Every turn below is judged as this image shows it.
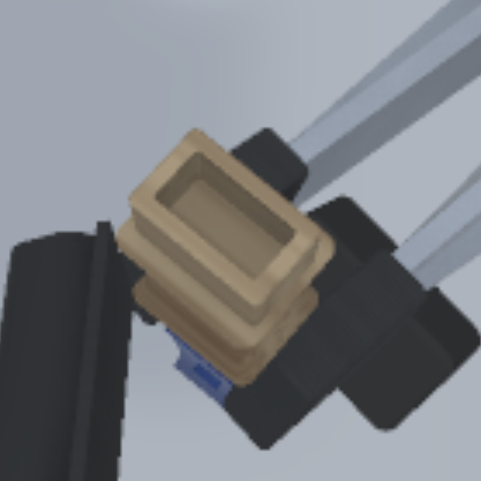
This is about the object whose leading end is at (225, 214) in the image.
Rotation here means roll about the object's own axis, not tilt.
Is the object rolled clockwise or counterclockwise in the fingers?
Counterclockwise
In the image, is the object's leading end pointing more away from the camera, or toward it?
Toward
